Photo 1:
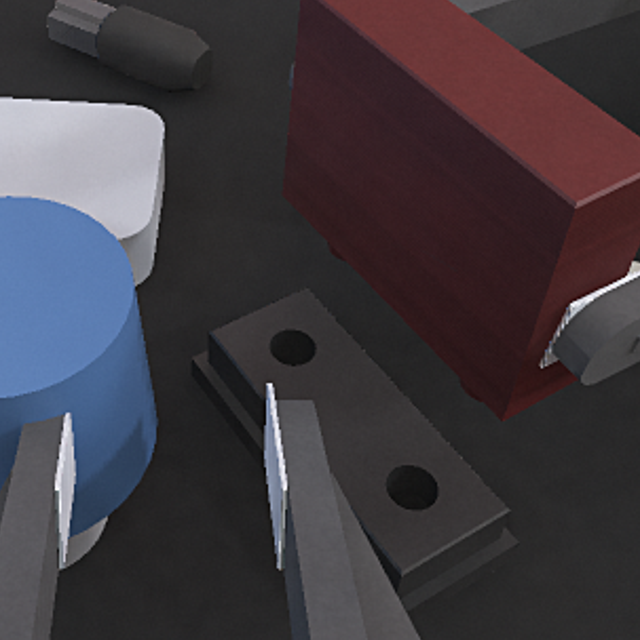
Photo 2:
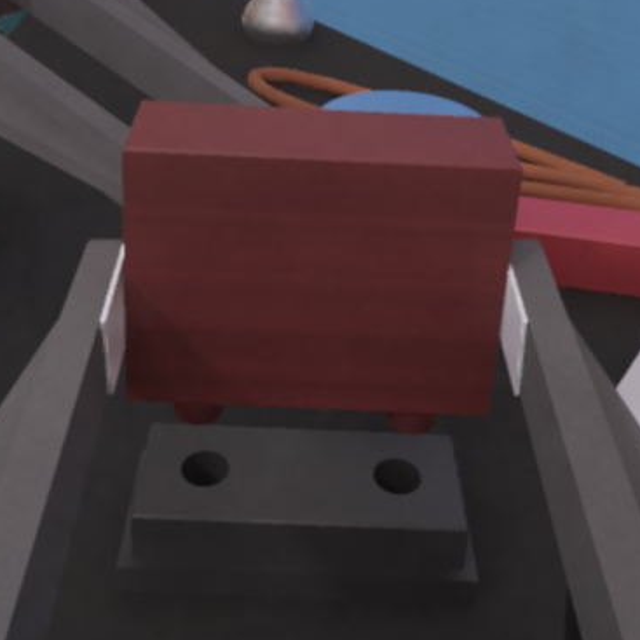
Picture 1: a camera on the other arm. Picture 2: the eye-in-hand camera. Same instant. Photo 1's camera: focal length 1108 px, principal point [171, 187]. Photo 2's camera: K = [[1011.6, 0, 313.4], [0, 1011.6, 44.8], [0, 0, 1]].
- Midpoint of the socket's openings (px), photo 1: [349, 413]
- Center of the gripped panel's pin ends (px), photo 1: [413, 312]
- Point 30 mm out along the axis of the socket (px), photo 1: [372, 285]
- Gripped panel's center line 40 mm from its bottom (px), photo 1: [461, 101]
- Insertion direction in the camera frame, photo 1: [0.00, 0.74, 0.68]
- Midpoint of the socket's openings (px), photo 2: [301, 472]
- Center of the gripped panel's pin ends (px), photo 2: [305, 415]
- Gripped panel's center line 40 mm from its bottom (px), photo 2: [320, 171]
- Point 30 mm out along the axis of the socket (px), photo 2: [311, 316]
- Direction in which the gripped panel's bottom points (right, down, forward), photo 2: [-0.05, 0.93, 0.35]
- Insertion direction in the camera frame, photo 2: [-0.05, 0.93, 0.35]
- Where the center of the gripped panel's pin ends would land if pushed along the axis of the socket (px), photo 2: [298, 517]
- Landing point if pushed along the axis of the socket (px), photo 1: [396, 391]

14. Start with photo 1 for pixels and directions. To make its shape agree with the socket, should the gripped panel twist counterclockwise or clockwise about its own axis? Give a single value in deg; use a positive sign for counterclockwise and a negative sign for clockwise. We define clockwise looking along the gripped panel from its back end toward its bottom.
0

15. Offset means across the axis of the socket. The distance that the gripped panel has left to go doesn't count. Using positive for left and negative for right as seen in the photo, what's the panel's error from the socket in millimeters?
-6.5 mm

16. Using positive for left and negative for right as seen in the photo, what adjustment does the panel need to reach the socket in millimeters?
+6.5 mm

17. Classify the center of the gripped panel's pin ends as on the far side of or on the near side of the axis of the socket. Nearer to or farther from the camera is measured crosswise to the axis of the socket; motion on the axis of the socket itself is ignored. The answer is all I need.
Far side

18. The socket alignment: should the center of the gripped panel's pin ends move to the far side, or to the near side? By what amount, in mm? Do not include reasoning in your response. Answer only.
Near side, 6.5 mm

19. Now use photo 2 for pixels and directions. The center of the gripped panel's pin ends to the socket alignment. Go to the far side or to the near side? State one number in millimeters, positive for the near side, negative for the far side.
-9.2

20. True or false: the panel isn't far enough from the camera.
True
